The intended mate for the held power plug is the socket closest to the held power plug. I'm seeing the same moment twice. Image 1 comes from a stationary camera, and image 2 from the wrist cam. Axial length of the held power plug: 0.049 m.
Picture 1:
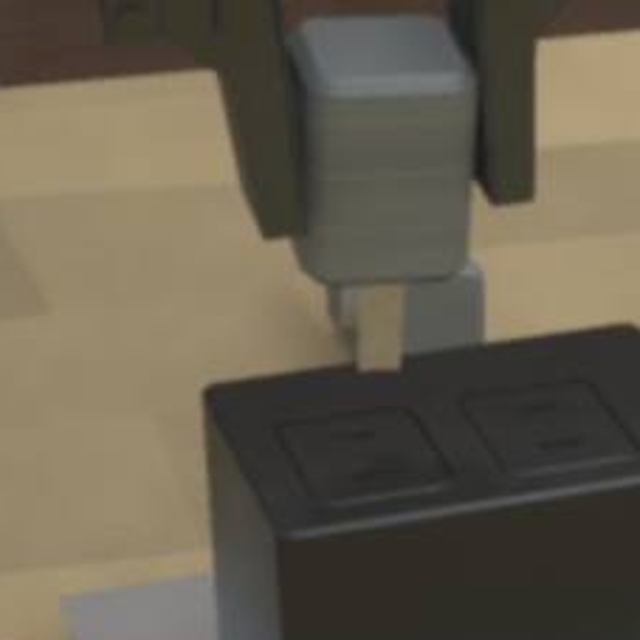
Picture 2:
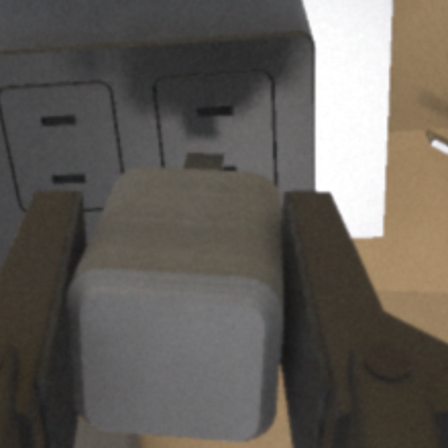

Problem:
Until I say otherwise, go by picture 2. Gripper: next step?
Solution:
Tilt the held power plug's back end 3° right and 4° away from the camera, pivoting on its leading end. Turn it 5° counterclockwise, as seen from its back end. Shift the held power plug 1.8 mm right and 0.9 mm toward the camera. Then slide it straight in.
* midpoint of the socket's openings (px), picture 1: [364, 454]
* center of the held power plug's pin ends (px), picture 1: [370, 348]
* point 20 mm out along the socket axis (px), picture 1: [359, 337]
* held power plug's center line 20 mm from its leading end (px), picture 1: [375, 230]
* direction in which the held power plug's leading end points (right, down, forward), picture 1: [-0.08, 0.80, 0.60]
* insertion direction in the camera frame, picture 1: [-0.01, 0.83, 0.55]
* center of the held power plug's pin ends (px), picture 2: [205, 190]
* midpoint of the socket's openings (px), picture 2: [217, 142]
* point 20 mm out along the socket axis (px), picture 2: [215, 192]
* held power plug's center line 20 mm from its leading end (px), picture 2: [194, 246]
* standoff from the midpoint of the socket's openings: 17.6 mm
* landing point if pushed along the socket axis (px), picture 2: [207, 146]
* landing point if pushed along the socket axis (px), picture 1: [374, 450]

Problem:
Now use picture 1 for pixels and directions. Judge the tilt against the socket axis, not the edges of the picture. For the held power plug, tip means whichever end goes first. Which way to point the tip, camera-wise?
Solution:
Toward the camera.
